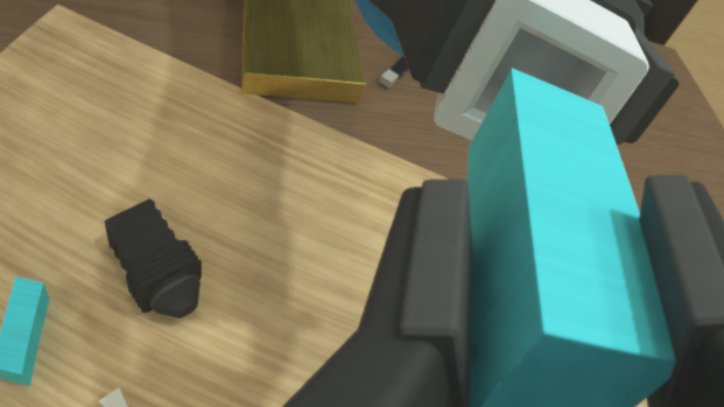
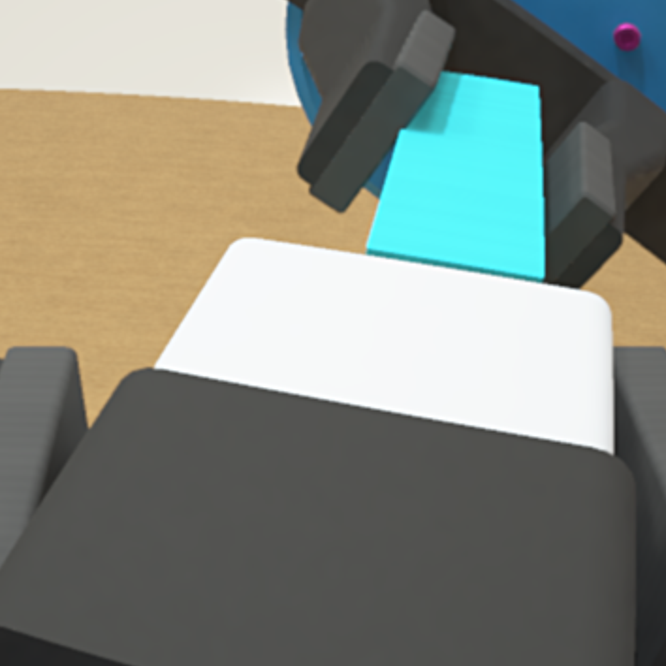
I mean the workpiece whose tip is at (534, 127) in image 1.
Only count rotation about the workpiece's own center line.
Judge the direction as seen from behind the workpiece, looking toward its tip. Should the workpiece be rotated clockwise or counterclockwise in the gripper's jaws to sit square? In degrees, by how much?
Counterclockwise, 27°
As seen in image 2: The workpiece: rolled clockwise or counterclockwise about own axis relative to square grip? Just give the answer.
Counterclockwise
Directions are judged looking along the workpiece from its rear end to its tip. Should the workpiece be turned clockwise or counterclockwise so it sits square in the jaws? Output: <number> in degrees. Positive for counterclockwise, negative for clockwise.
27
